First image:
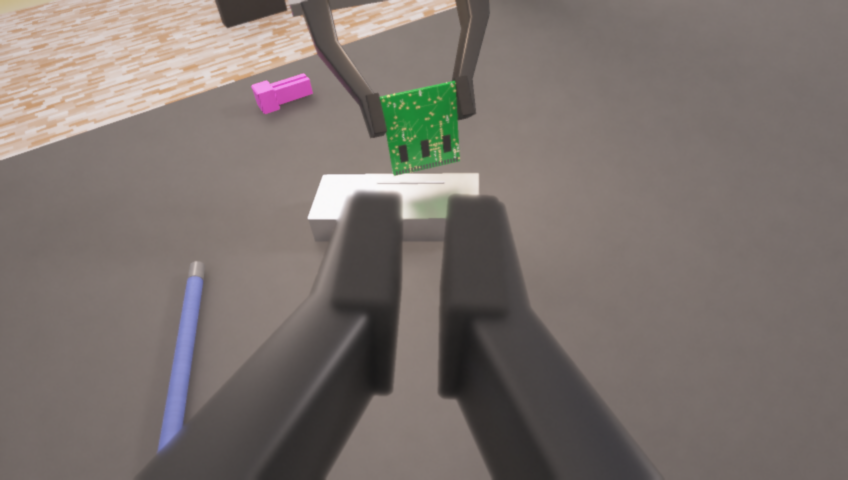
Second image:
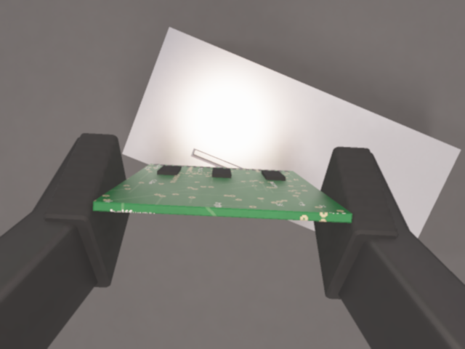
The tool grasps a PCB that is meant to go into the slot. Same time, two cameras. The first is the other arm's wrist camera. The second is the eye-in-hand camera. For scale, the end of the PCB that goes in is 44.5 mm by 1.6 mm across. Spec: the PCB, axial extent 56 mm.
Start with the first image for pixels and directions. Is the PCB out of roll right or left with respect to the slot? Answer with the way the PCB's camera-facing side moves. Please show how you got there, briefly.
Across its leading end, its midline runs from (393, 176) to (459, 160)
Matched to the slot, that would run from (393, 169) to (460, 167)
So it's rolled about 19° right
=> right

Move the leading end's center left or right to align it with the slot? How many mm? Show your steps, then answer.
Leading end at (426, 168), slot at (410, 182)
Gap along the axis ≈ 11.2 mm
Pushed straight in, it lands at (428, 182)
Its miss has a component of 17.6 px right
Scale that way ≈ 1.51 px/mm
Offset = 17.6 / 1.51 = 11.7 mm
=> 11.7 mm left

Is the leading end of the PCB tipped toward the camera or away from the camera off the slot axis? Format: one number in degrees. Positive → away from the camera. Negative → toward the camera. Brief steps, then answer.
If it were straight, the PCB would be seen about 54° from end-on
It's seen about 54° from end-on
Its rear end leans 54 - 54 = 0°
=> 0

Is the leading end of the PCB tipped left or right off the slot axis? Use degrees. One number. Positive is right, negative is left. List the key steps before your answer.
Leading end at (426, 168)
50 mm back along its center line: (418, 98)
If it were straight, that would be at (420, 98)
The difference has a component of 1.7 px left
At about 1.73 px/mm, that's 1.7 / 1.73 = 1.0 mm
Its rear end leans asin(1.0 / 50) = 1° that way, so its leading end points right
=> 1

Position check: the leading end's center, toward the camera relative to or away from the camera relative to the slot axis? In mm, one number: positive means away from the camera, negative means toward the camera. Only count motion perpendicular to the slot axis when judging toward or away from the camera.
-1.4

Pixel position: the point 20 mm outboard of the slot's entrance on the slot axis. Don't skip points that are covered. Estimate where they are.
(407, 157)

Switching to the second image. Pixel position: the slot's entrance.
(254, 177)

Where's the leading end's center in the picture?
(221, 169)

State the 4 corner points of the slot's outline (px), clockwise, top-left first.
(194, 149), (315, 198), (313, 204), (192, 155)

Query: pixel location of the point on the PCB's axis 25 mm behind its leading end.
(222, 182)

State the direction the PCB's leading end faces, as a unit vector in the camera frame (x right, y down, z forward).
[-0.02, -0.14, 0.99]

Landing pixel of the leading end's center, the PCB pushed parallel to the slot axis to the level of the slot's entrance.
(222, 165)
